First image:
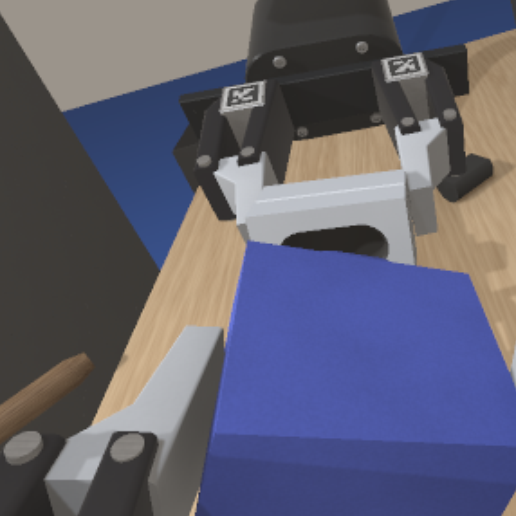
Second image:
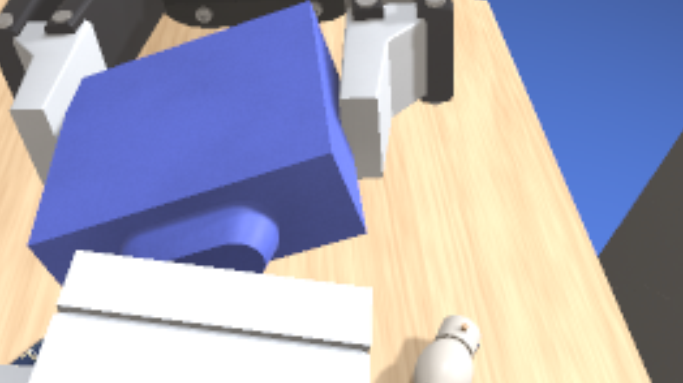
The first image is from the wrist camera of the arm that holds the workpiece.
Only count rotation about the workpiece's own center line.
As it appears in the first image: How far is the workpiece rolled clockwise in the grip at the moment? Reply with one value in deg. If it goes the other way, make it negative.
13.0
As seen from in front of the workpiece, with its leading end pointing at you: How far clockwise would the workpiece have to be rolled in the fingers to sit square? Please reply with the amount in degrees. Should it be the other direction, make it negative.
13.0
